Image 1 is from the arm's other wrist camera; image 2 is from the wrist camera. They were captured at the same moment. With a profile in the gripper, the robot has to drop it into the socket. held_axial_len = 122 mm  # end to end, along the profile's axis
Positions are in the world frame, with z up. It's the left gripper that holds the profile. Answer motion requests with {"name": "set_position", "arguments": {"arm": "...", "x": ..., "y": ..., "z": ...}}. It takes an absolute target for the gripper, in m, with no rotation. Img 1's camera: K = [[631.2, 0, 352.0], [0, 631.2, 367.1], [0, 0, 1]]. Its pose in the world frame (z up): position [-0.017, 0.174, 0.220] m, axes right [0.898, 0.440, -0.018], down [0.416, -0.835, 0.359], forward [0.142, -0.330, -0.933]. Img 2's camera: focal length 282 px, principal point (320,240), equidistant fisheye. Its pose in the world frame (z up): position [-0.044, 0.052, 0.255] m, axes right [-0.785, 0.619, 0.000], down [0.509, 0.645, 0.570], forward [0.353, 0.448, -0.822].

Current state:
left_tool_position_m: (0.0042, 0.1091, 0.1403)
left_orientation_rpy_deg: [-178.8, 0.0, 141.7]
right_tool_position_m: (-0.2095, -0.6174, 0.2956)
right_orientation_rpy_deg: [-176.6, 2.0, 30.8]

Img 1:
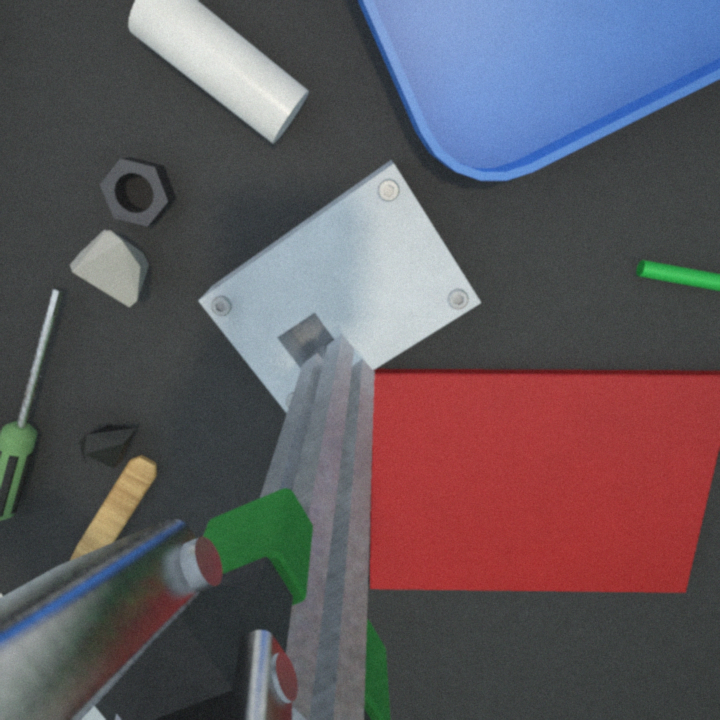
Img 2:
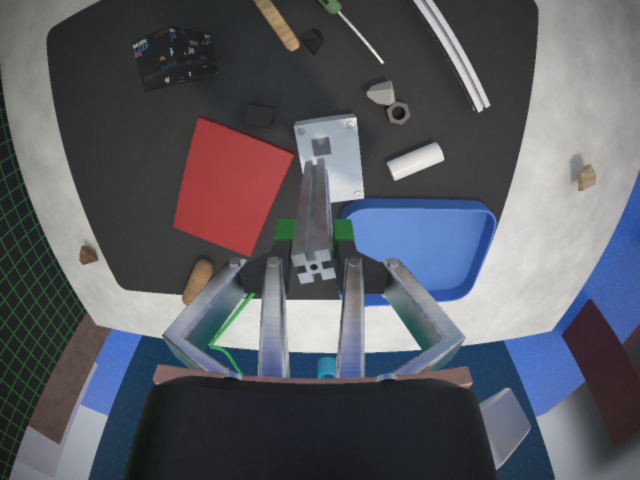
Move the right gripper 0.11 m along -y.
{"name": "set_position", "arguments": {"arm": "right", "x": -0.2095, "y": -0.7274, "z": 0.2956}}
